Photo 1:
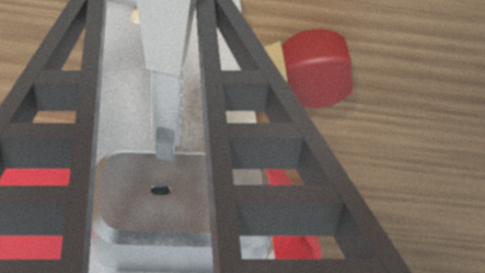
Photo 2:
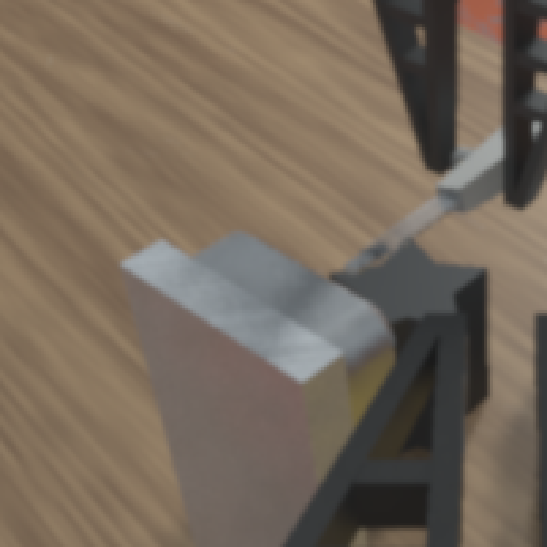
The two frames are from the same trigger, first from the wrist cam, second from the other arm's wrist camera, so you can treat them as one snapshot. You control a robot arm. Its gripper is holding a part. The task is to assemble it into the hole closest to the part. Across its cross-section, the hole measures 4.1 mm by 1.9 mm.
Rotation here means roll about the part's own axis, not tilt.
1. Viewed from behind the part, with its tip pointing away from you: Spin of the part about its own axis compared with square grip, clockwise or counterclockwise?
clockwise
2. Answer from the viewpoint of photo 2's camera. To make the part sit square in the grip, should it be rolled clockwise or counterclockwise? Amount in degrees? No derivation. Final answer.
clockwise, 16.7 degrees
